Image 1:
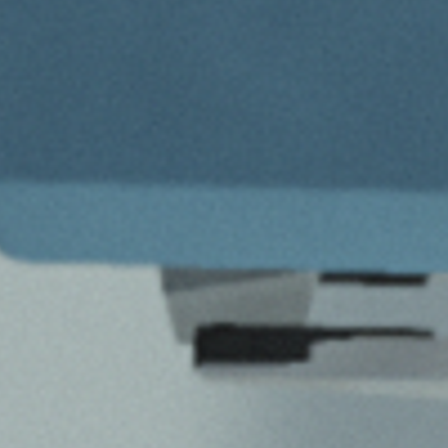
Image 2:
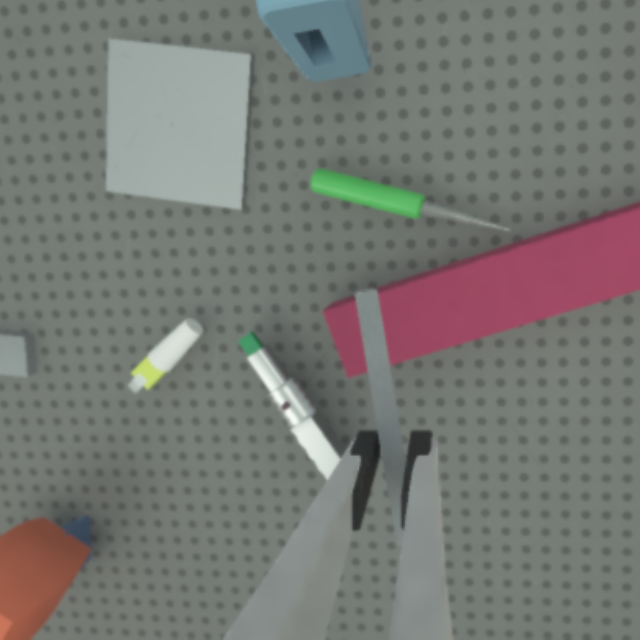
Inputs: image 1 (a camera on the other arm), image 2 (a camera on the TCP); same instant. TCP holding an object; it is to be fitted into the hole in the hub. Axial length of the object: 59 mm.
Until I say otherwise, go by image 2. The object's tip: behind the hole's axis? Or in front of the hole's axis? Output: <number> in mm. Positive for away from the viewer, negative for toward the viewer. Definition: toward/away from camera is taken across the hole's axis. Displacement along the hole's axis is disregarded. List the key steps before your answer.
Tip at (364, 290), hole at (316, 48)
Gap along the axis ≈ 64.2 mm
Pushed straight in, it lands at (318, 45)
Its miss has a component of 3.3 px toward the viewer
Scale that way ≈ 1.75 px/mm
Offset = 3.3 / 1.75 = 1.9 mm
So: -1.9
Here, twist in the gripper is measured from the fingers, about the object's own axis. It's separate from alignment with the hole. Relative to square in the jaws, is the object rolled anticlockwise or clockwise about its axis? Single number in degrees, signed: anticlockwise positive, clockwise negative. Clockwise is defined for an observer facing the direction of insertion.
-10
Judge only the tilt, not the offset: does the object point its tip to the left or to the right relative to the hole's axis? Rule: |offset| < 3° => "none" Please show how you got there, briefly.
Tip at (364, 290)
50 mm back along its center line: (397, 485)
If it were straight, that would be at (400, 482)
The difference has a component of 3.8 px to the left
At about 4.0 px/mm, that's 3.8 / 4.0 = 1.0 mm
Its back end leans asin(1.0 / 50) = 1° that way, so its tip points to the right
So: none
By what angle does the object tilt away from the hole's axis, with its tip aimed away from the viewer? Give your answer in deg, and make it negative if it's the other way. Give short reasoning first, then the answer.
Tip at (364, 290)
50 mm back along its center line: (397, 485)
If it were straight, that would be at (400, 482)
The difference has a component of 2.6 px toward the viewer
At about 1.78 px/mm, that's 2.6 / 1.78 = 1.5 mm
Its back end leans asin(1.5 / 50) = 2° that way, so its tip points away from the viewer
So: +2
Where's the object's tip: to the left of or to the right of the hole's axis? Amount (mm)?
0.7 mm right
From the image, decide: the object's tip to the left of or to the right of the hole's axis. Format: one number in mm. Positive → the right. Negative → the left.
+0.7
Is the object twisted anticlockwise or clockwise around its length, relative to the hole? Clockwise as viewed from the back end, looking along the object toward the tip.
clockwise
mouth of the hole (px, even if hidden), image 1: (241, 180)
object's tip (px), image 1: (238, 261)
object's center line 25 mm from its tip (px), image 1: (238, 288)
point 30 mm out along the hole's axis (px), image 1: (232, 228)
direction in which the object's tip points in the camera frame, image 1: [-0.02, -0.24, -0.97]
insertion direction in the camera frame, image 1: [0.02, -0.22, -0.97]
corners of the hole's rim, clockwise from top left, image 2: (293, 33), (319, 28), (336, 61), (314, 65)
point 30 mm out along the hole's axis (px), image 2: (337, 161)
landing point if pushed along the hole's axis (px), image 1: (261, 169)
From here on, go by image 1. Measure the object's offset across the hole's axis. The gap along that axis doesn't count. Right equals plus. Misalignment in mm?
1.7 mm
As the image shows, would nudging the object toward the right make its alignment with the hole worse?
Yes
